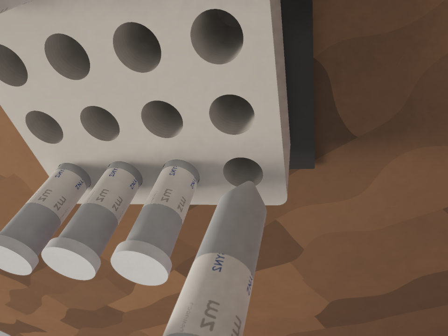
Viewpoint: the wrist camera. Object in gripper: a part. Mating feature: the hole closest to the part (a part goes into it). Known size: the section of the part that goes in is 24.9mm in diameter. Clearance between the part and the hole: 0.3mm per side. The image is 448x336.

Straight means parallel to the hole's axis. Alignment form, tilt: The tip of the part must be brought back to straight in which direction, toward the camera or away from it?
The tip must be brought back 9° toward the camera.
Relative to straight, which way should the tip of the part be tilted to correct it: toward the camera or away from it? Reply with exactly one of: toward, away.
toward
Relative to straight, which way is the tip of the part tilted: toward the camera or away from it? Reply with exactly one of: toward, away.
away
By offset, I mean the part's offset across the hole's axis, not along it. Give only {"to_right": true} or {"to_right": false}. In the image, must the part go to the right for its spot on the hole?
{"to_right": false}
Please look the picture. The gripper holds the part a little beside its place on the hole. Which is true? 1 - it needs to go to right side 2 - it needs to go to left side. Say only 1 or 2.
2
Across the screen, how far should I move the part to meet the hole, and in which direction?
5.3 mm to the left
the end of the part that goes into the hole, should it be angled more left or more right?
left
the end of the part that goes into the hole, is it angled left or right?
right
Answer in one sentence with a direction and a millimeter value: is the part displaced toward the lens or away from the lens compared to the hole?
It is displaced 10.6 mm toward the lens.
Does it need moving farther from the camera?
Yes.
